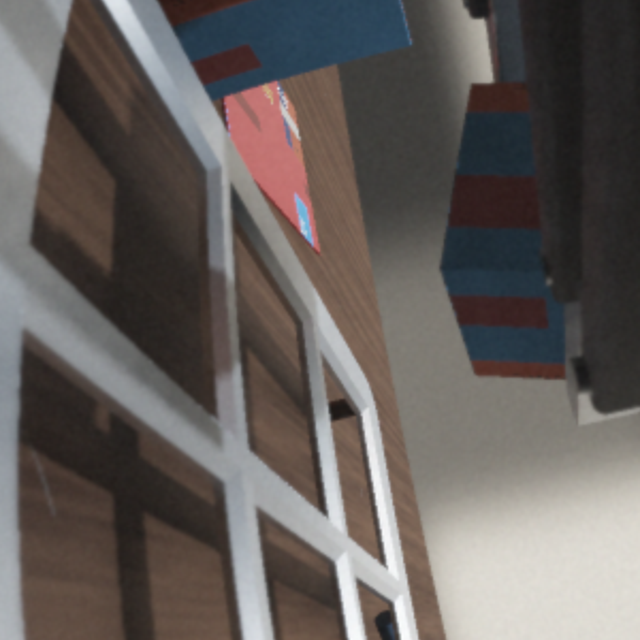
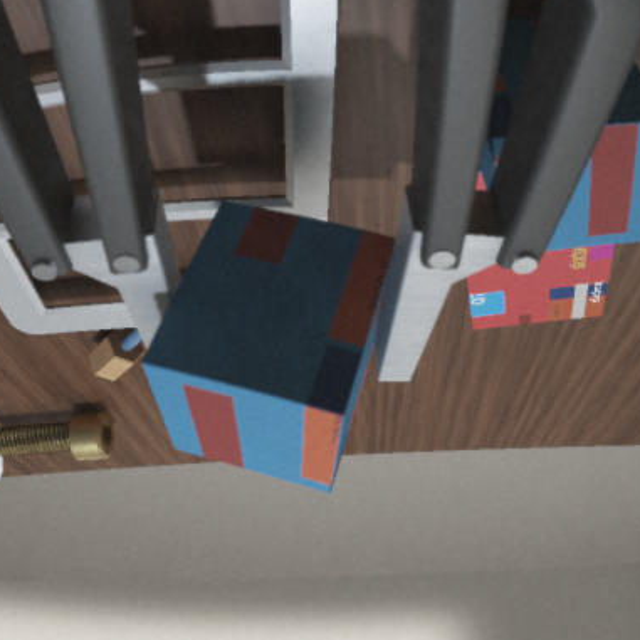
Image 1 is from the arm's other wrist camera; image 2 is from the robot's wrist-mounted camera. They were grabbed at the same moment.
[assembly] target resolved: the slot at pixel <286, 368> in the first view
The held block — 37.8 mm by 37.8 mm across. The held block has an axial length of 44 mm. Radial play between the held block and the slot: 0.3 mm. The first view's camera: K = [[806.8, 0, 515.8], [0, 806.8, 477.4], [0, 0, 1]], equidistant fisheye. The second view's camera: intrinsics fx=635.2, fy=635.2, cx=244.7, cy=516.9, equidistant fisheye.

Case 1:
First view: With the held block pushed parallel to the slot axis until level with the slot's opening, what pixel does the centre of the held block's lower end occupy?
[294, 279]
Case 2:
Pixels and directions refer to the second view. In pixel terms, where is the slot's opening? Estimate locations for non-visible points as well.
[207, 152]
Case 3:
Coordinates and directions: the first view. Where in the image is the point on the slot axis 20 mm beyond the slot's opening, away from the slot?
[412, 336]
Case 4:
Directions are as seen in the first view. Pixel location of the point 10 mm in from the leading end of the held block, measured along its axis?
[529, 235]
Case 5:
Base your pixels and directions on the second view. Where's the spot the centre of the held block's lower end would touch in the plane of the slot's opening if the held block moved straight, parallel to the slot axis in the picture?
[301, 180]
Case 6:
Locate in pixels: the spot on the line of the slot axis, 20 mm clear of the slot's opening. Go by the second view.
[203, 206]
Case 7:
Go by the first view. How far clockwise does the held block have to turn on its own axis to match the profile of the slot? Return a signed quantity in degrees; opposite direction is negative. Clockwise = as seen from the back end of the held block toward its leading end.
0
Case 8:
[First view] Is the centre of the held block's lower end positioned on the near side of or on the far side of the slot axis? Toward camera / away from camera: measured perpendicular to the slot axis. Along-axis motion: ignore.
far side
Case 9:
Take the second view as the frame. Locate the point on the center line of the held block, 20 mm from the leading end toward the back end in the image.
[281, 339]
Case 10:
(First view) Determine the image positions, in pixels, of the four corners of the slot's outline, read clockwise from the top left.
[235, 197], [310, 320], [337, 518], [253, 441]
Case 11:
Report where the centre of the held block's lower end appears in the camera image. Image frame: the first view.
[472, 234]
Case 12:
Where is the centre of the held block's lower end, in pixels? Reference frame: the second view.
[306, 273]
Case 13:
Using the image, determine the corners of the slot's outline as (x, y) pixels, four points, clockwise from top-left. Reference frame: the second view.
[116, 100], [283, 88], [286, 202], [146, 209]
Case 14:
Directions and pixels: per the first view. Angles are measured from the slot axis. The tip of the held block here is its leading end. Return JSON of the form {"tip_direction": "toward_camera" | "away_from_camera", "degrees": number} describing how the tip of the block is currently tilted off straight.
{"tip_direction": "away_from_camera", "degrees": 11}
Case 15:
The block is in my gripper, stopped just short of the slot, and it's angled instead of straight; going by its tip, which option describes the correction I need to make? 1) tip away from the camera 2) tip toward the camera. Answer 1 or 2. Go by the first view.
2
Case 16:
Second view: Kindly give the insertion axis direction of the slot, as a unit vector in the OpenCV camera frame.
[0.01, -0.96, 0.29]
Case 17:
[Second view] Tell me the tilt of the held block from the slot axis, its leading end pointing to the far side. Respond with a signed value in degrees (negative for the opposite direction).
0
